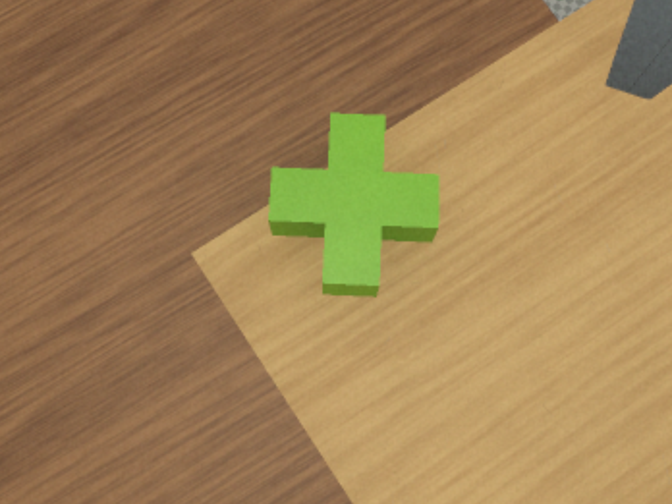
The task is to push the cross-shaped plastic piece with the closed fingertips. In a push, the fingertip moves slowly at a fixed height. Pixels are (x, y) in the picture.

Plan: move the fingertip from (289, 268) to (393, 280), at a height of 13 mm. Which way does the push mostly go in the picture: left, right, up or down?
right

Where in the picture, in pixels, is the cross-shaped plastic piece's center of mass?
(353, 205)

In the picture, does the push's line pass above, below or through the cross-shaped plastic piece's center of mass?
Below it

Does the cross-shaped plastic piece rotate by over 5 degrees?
Yes.
